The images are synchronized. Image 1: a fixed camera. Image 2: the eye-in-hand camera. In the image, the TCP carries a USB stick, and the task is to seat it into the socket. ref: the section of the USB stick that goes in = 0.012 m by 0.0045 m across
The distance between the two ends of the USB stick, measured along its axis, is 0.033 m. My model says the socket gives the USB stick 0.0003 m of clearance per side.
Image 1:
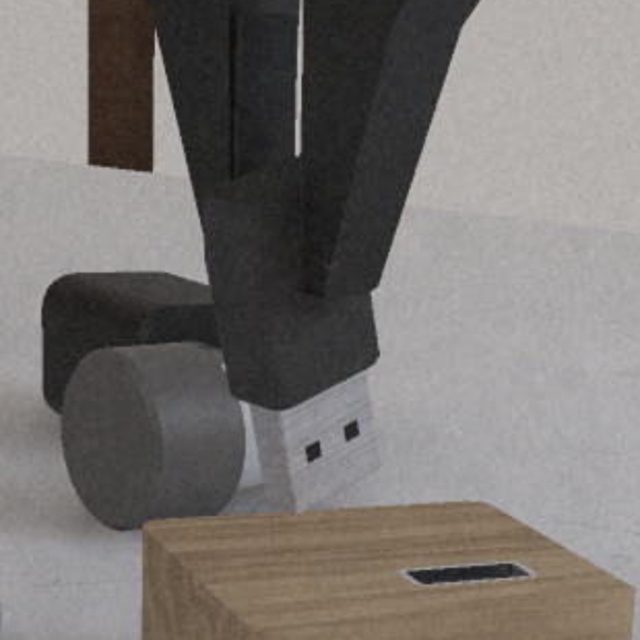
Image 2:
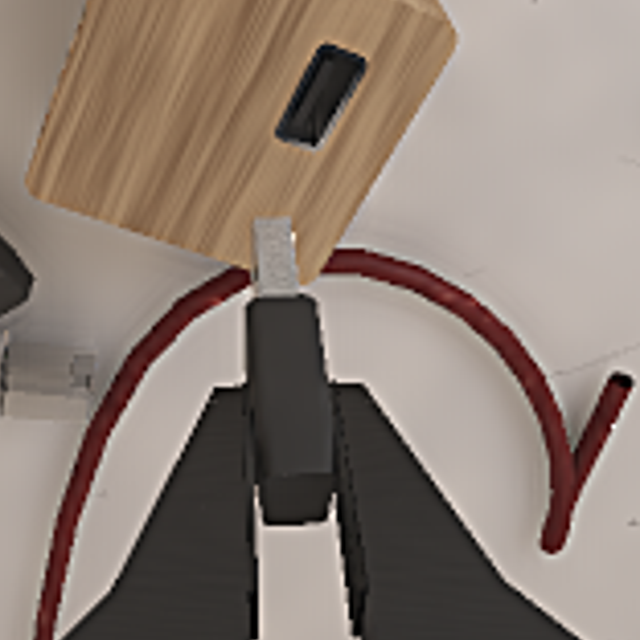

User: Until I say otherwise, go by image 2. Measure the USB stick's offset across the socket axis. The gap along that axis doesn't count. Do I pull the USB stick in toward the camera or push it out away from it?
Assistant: Pull it in toward the camera, 13.9 mm.

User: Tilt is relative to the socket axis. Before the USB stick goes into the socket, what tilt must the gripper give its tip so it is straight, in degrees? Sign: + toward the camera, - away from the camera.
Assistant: -17°

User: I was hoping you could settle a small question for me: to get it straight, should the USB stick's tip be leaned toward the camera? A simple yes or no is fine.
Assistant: No

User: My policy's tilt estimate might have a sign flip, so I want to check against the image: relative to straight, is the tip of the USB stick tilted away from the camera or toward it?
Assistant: The tip is tilted toward the camera.

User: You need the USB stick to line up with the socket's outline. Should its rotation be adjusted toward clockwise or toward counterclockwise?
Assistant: It should be adjusted toward clockwise.

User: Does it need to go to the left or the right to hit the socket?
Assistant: right
